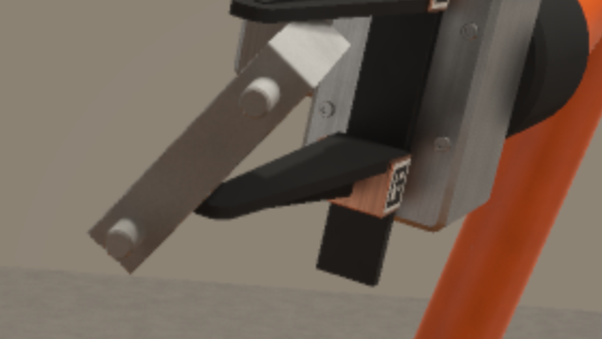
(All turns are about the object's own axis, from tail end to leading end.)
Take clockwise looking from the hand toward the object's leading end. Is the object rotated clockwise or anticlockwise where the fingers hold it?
Anticlockwise
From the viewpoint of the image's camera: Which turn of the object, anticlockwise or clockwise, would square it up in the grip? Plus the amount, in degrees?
Anticlockwise, 32°
